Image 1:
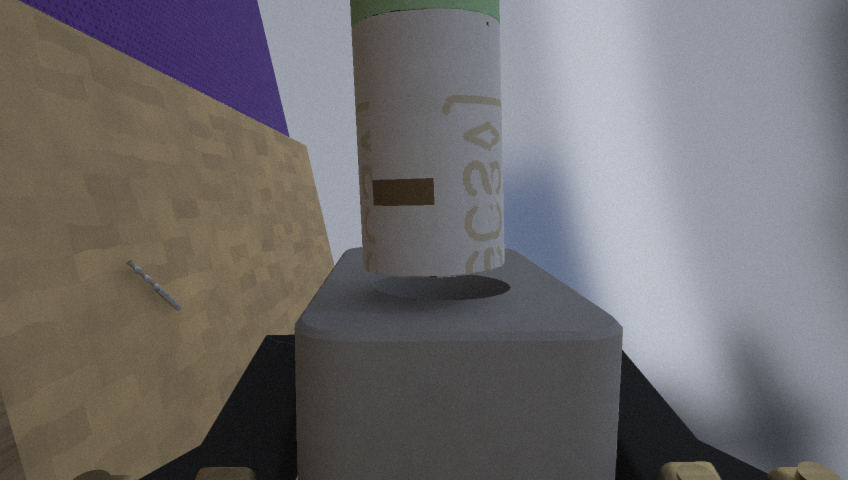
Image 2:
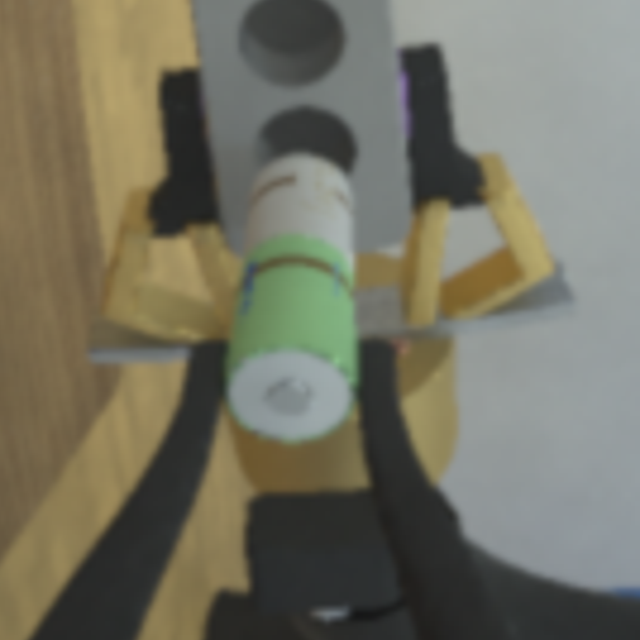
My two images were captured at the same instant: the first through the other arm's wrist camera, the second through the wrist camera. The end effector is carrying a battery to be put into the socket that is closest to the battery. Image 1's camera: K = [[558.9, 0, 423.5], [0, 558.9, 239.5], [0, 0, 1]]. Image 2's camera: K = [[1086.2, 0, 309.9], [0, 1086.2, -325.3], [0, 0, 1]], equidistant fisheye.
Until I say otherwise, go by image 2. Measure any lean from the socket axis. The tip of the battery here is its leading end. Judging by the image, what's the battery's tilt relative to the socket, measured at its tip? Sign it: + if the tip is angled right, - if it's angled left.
3°
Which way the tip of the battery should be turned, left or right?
It should be turned to the left.
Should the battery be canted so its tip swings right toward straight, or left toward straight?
Left
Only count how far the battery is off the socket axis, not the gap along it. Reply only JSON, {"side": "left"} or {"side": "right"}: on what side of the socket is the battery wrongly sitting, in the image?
{"side": "left"}
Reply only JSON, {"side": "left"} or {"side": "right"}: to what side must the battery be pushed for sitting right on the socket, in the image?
{"side": "right"}
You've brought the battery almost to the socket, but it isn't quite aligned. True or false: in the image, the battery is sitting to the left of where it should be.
True
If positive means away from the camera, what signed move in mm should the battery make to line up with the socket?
-8.7 mm
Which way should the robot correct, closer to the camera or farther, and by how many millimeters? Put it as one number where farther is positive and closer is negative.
-8.7 mm
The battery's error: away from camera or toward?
Away from the camera.
